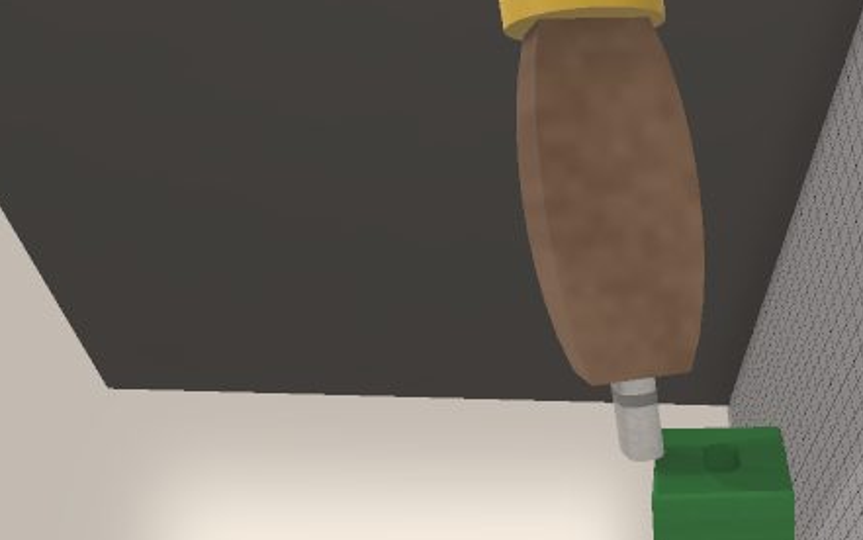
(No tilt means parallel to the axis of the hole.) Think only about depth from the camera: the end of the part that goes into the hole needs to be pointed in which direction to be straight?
Away from the camera
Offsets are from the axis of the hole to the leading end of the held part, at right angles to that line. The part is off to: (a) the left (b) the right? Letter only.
a
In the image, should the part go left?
No
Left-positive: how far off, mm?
7.3 mm
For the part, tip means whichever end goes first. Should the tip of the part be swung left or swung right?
It should be swung left.
